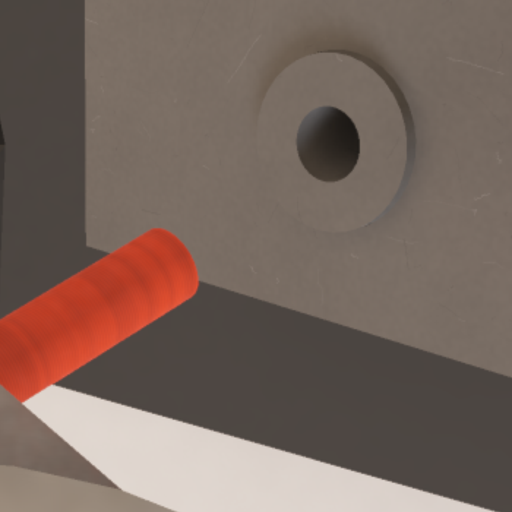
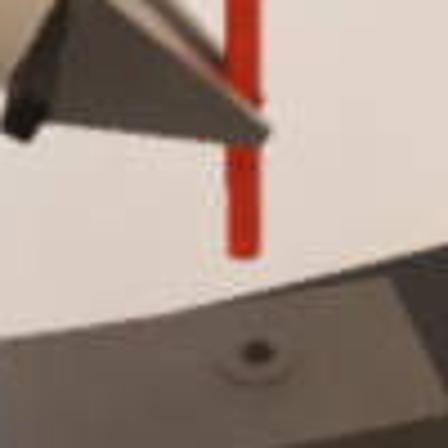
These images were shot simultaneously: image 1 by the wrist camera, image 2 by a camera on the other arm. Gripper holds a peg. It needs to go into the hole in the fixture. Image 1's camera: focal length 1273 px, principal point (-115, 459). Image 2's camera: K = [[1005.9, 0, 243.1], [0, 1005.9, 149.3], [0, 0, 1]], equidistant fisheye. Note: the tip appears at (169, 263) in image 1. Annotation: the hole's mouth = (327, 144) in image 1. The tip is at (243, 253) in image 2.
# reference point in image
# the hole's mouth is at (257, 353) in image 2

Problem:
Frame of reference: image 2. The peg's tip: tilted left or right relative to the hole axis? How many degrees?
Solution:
left, 2°
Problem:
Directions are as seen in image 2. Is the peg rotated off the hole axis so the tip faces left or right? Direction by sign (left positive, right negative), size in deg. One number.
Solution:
2
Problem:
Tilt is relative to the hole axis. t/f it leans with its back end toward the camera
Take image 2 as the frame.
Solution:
false
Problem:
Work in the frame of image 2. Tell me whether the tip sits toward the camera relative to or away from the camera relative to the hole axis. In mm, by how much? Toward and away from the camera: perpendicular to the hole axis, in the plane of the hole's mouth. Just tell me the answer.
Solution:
away, 6 mm
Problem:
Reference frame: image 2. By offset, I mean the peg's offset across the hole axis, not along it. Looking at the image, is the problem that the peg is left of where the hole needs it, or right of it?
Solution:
It's left of it.
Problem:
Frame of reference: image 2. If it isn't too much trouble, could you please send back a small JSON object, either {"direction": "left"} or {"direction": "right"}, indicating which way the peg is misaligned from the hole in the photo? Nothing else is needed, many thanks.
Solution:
{"direction": "left"}
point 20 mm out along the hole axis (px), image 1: (194, 188)
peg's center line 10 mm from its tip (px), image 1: (90, 312)
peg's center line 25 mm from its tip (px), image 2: (243, 142)
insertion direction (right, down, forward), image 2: [0.03, 0.84, 0.55]
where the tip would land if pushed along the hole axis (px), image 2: (247, 335)
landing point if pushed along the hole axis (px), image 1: (330, 205)
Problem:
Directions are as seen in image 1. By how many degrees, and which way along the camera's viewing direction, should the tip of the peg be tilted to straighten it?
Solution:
10° away from the camera
